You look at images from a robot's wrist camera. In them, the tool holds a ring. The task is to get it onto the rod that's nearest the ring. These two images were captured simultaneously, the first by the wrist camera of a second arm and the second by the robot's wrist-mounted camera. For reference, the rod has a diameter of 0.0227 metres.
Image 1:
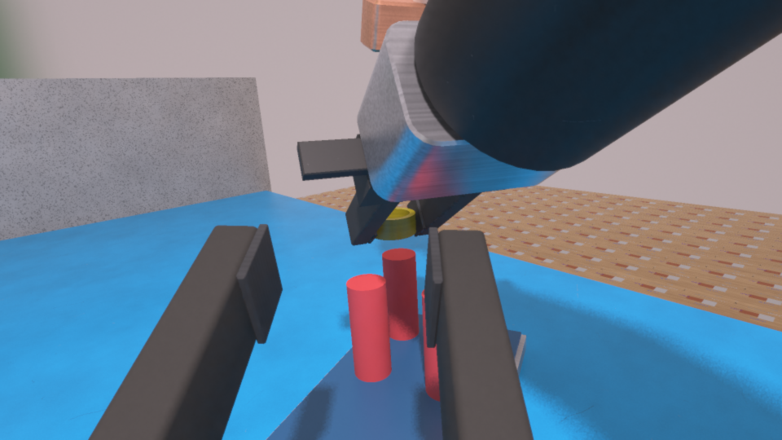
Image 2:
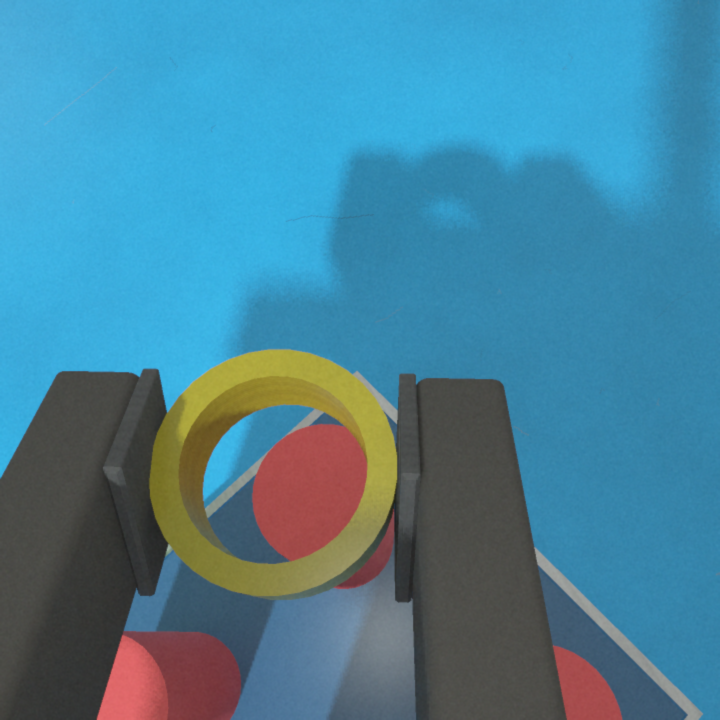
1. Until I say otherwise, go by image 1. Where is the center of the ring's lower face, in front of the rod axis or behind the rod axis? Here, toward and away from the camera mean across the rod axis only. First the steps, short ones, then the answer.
Leading end at (392, 232), rod at (398, 254)
Gap along the axis ≈ 16.0 mm
Pushed straight on, it lands at (394, 255)
Its miss has a component of 1.5 px toward the viewer
Scale that way ≈ 0.54 px/mm
Offset = 1.5 / 0.54 = 2.8 mm
Answer: in front
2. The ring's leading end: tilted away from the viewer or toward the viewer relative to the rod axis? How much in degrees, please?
0°
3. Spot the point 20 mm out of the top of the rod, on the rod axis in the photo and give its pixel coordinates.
(397, 225)
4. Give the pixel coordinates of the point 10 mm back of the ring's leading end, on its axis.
(392, 218)
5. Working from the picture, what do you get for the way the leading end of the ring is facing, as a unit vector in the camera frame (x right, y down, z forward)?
[0.06, 0.96, 0.28]
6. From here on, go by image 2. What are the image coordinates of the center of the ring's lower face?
(286, 485)
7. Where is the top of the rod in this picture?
(323, 493)
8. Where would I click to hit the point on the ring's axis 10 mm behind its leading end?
(276, 471)
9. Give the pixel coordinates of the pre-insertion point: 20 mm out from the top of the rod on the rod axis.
(312, 468)
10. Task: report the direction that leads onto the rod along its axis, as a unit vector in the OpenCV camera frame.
[0.04, 0.33, 0.94]
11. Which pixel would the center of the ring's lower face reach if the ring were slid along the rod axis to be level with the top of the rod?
(299, 503)
